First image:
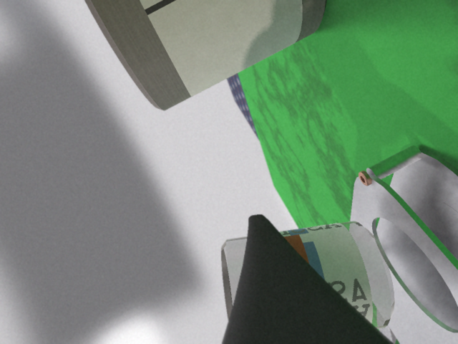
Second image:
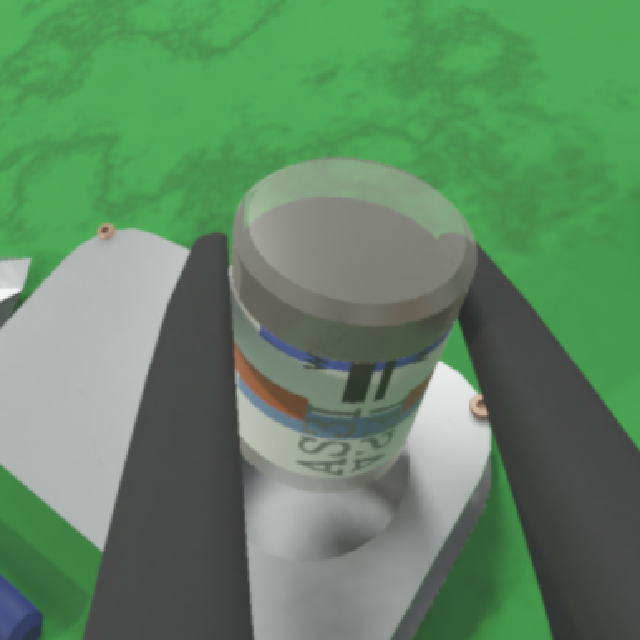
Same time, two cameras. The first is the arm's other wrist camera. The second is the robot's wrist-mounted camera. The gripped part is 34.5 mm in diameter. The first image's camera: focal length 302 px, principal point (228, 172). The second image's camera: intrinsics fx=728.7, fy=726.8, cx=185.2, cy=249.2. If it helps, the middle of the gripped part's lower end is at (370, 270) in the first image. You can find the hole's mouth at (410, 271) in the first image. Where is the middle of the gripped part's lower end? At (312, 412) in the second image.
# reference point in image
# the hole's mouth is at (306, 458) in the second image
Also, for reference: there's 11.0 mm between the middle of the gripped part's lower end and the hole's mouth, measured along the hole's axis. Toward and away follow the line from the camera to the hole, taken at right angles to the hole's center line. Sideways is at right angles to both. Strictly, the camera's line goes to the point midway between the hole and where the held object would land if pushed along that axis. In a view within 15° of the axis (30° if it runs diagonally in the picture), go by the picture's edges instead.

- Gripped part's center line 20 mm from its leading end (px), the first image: (311, 279)
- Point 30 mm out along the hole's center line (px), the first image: (328, 311)
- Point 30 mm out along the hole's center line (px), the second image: (272, 385)
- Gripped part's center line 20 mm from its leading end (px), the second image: (327, 348)
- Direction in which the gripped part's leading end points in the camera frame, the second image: [0.00, 0.71, 0.70]
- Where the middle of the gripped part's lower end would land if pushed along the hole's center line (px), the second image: (322, 437)
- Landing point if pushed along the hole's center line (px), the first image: (399, 256)
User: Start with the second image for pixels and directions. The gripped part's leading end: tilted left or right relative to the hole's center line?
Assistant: Left
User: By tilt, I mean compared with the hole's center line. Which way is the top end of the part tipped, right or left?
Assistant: It's tipped right.
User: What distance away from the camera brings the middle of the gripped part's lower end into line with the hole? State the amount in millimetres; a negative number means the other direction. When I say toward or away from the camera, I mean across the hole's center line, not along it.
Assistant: -2.8
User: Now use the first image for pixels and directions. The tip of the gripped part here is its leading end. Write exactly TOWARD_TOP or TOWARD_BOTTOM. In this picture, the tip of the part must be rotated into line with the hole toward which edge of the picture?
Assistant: TOWARD_TOP
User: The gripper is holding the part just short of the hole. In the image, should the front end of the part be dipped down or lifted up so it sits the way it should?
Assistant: up
